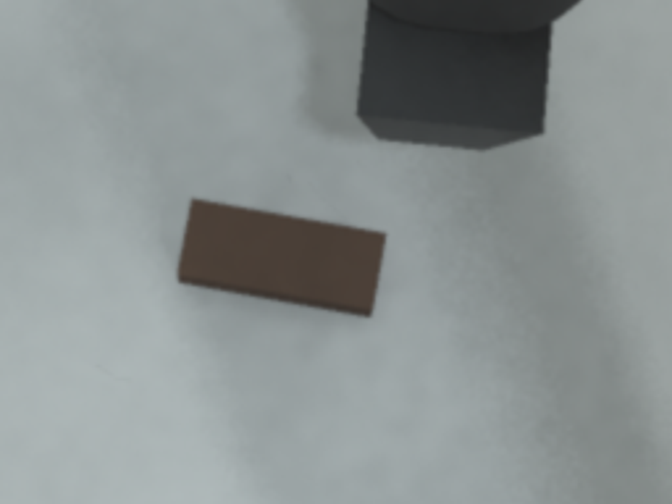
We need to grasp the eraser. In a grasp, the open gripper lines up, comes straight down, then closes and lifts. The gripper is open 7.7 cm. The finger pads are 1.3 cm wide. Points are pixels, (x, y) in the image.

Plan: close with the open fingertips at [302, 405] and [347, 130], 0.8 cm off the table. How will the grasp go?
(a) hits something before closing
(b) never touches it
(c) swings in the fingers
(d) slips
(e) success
e
